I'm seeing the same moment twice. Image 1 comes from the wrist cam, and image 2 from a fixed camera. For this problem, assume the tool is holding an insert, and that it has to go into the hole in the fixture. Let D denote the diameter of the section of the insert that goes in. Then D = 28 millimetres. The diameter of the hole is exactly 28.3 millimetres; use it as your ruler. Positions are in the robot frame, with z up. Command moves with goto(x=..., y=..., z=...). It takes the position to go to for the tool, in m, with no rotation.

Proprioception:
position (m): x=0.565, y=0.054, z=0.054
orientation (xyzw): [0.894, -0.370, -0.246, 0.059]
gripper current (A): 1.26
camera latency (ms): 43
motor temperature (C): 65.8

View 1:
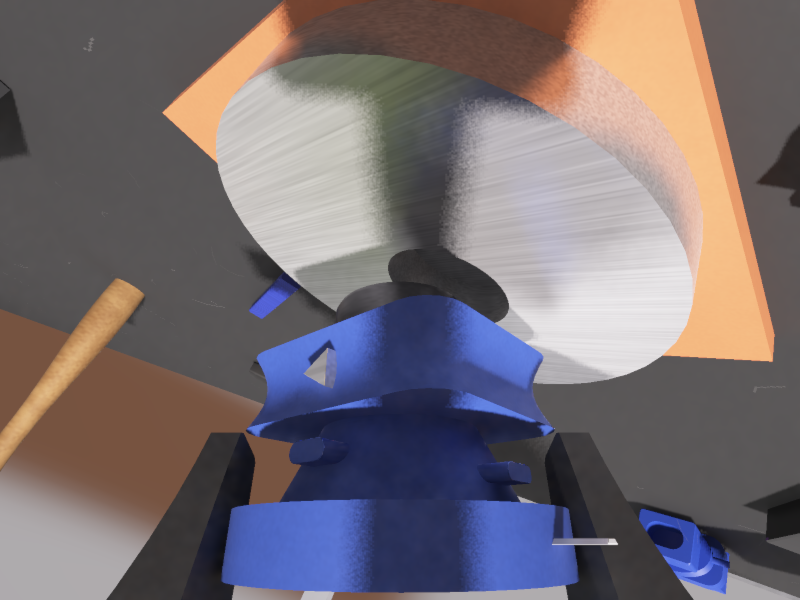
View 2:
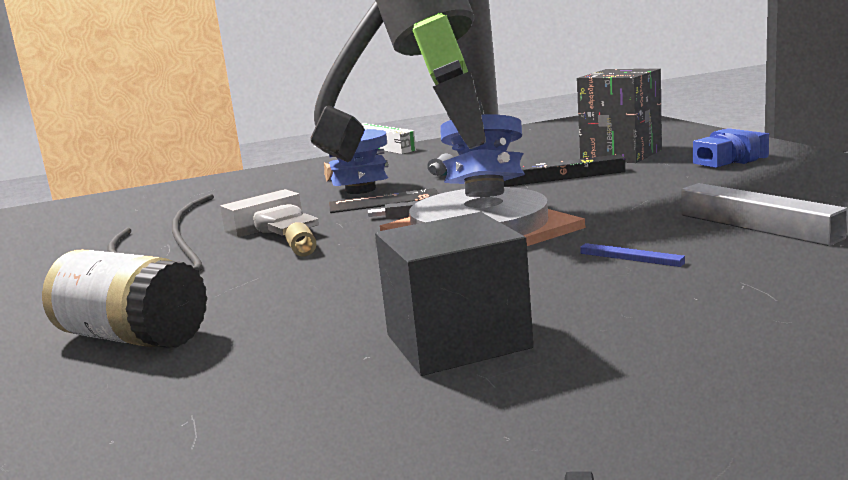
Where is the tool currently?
x=0.565, y=0.054, z=0.054

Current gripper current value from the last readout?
1.26 A
